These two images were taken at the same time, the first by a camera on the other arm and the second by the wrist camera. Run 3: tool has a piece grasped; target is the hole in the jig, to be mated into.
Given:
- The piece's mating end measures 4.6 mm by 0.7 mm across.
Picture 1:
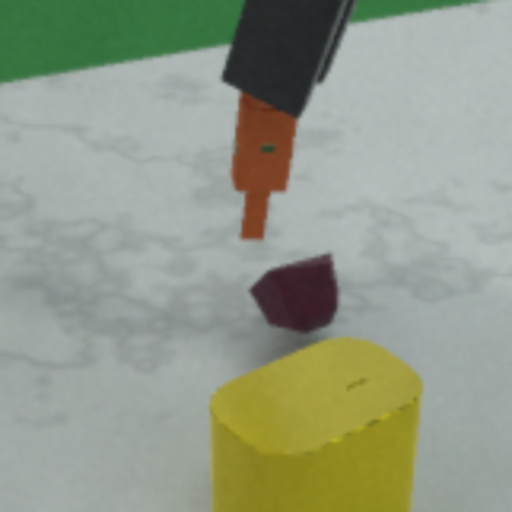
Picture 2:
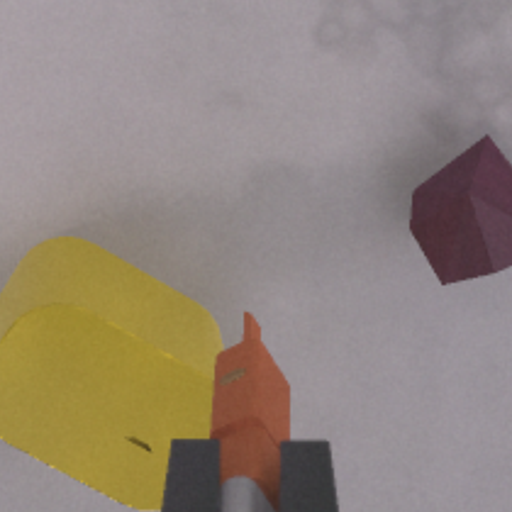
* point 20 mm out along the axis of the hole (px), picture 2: (142, 505)
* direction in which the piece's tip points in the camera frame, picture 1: [-0.21, 0.67, 0.71]
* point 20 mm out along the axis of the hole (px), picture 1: (360, 294)

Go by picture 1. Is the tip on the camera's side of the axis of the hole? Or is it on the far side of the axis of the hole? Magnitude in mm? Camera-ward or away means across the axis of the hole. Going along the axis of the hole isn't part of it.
far side, 23.6 mm

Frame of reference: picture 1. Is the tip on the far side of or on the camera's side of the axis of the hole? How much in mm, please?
far side, 23.6 mm

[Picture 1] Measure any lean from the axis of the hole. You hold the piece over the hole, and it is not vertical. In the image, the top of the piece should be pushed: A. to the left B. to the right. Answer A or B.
A

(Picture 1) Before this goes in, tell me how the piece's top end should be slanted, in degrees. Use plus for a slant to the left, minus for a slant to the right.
+6°
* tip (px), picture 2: (254, 322)
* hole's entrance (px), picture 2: (139, 443)
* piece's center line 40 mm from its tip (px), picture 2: (249, 495)
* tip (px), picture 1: (251, 238)

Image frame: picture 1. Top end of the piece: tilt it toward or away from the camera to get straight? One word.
away

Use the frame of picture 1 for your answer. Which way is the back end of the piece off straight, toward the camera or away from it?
Toward the camera, by 8°.
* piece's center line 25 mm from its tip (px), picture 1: (265, 131)
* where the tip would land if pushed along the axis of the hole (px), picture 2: (244, 281)

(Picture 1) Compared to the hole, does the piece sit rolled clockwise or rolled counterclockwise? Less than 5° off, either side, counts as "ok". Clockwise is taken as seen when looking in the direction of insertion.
clockwise

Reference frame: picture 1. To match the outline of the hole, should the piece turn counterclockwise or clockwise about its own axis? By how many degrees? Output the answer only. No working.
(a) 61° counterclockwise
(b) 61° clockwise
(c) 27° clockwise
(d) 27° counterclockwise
d
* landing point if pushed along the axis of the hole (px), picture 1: (251, 311)
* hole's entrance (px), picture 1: (355, 384)
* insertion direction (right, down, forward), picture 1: [-0.10, 0.78, 0.62]

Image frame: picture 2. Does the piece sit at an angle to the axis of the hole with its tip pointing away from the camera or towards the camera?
towards
